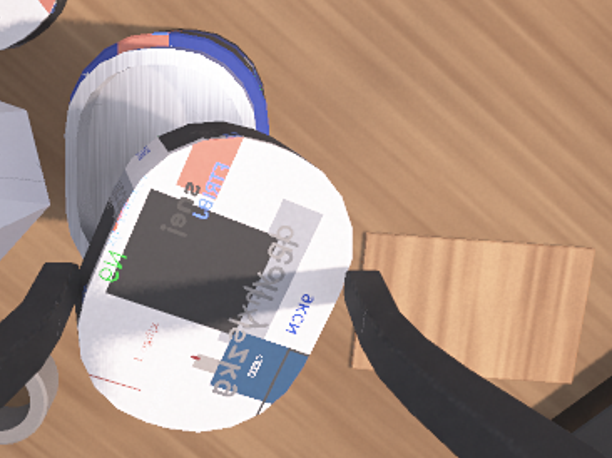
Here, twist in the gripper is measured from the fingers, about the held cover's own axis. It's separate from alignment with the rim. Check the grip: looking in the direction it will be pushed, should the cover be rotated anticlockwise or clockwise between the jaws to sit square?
It should be rotated anticlockwise between the jaws.
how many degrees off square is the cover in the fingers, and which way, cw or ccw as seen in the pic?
23° cw
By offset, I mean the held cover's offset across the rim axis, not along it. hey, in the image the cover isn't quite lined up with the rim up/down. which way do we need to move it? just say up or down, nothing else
up
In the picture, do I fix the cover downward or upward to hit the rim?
Fix it upward in the picture.
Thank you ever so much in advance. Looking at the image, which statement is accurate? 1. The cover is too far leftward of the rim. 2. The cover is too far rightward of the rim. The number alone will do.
2
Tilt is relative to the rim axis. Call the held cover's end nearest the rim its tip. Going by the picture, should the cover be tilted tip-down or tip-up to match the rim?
tip-down
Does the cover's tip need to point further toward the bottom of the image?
Yes
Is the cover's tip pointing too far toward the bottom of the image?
No
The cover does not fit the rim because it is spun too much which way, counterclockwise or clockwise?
clockwise
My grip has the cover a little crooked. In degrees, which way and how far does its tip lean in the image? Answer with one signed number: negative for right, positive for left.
14°
